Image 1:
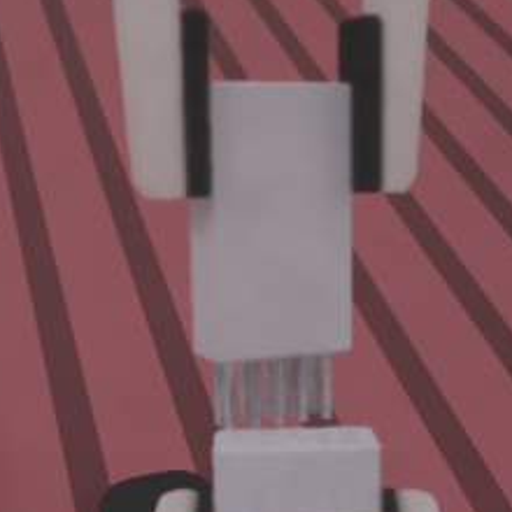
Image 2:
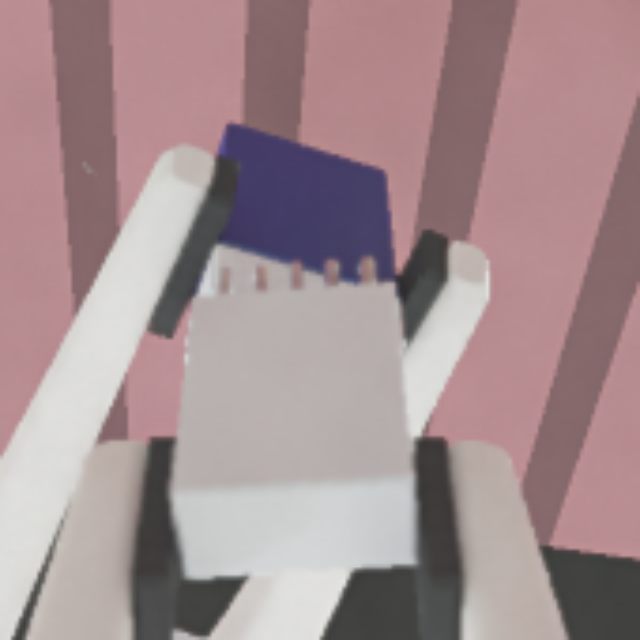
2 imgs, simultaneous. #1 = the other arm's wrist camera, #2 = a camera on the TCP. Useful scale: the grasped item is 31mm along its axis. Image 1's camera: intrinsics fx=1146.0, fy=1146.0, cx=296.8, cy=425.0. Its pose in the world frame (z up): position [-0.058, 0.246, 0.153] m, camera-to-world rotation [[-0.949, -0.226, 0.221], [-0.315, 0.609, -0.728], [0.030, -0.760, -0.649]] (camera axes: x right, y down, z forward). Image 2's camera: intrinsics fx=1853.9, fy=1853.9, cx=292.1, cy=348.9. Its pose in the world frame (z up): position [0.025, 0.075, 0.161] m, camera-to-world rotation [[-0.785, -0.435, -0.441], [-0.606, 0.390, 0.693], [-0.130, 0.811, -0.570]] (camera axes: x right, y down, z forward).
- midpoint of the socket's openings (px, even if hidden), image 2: (293, 360)

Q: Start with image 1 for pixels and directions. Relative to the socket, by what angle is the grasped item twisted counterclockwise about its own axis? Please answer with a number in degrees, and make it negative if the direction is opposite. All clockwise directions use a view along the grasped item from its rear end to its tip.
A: 23
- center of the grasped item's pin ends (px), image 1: (274, 420)

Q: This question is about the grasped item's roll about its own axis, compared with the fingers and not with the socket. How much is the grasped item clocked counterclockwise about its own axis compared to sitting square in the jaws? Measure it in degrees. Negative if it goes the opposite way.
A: 5
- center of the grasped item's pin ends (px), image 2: (297, 284)
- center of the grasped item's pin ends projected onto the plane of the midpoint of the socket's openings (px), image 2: (297, 283)
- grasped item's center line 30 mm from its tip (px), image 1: (268, 98)
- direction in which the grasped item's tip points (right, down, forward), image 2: [0.00, -0.48, 0.88]
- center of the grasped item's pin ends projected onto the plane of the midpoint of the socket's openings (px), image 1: (274, 422)
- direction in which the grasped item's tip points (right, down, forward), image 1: [0.01, 0.97, 0.23]
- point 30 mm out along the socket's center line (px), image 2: (292, 606)
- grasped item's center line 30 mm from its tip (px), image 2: (296, 518)

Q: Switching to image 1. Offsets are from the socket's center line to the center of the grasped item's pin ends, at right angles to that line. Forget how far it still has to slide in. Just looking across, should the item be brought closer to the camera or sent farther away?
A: closer

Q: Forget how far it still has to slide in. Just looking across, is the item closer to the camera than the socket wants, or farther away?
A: farther away
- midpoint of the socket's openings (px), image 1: (295, 436)
